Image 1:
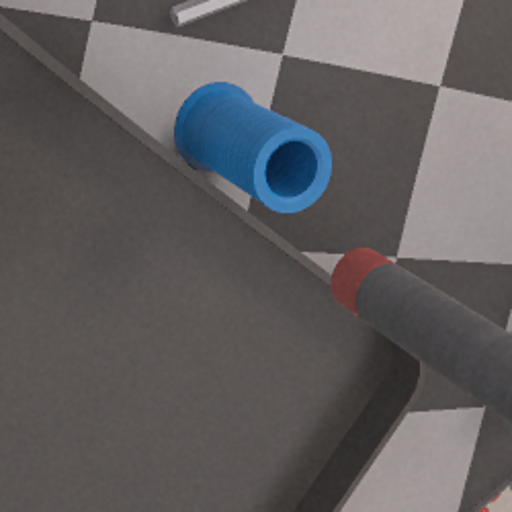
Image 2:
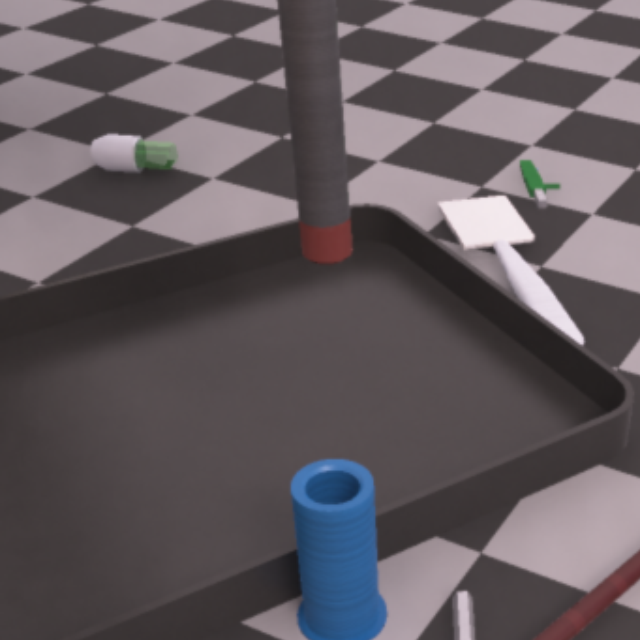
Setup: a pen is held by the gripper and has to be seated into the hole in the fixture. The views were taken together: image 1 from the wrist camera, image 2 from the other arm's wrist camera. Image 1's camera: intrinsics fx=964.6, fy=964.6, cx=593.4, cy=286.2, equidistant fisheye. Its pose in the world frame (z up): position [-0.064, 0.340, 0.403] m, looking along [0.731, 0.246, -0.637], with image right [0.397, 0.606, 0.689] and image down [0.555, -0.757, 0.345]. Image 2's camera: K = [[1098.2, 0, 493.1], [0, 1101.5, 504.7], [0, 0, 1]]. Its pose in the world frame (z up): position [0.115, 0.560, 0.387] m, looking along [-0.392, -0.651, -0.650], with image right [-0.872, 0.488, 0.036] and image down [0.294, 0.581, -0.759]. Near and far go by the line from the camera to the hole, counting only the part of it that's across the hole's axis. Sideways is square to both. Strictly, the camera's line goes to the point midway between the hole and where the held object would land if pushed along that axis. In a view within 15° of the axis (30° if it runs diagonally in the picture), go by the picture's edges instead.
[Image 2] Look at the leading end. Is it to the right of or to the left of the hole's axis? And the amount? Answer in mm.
2.7 mm right

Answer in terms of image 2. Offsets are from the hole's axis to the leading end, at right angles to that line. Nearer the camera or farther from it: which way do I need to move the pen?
Nearer the camera.

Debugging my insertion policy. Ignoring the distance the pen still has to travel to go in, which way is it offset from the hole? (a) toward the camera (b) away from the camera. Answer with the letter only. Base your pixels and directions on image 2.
b

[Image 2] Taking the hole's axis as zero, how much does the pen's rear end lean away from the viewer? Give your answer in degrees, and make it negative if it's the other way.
0

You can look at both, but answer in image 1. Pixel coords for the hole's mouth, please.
[293, 170]

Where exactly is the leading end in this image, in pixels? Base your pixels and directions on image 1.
[354, 275]

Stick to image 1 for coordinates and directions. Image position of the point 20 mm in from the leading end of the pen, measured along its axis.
[421, 319]

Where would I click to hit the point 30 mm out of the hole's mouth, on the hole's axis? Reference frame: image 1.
[362, 209]

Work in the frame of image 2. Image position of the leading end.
[327, 254]

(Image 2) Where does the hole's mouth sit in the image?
[332, 484]

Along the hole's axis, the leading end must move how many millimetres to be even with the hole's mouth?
52.0 mm

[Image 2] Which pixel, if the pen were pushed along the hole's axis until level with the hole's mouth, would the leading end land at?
[340, 445]

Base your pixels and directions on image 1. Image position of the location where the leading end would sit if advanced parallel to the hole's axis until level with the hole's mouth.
[232, 193]

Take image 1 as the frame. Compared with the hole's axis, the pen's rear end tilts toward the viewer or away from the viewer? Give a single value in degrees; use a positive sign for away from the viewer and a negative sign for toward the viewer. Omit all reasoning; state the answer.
1
